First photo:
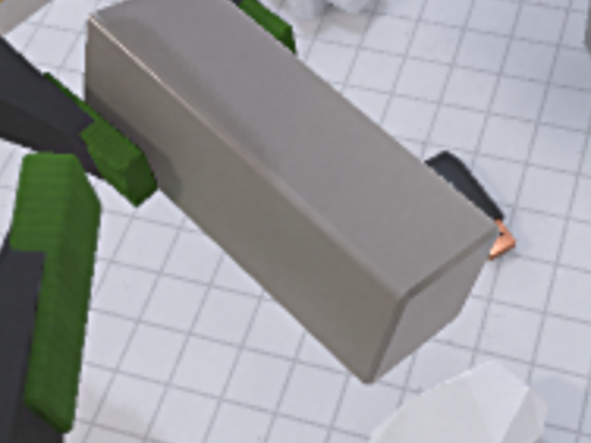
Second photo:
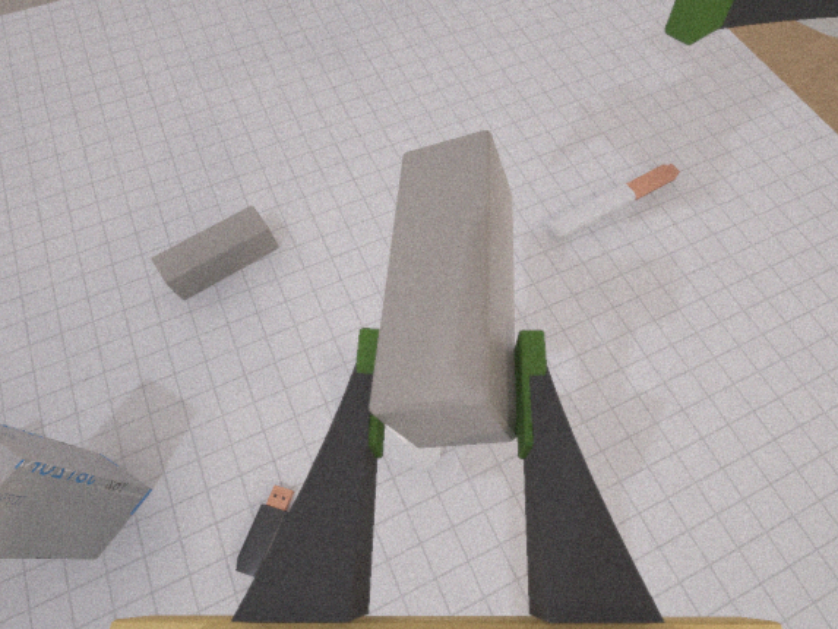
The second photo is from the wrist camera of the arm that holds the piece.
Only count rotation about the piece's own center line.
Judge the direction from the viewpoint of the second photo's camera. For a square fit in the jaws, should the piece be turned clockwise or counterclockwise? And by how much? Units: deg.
21° clockwise
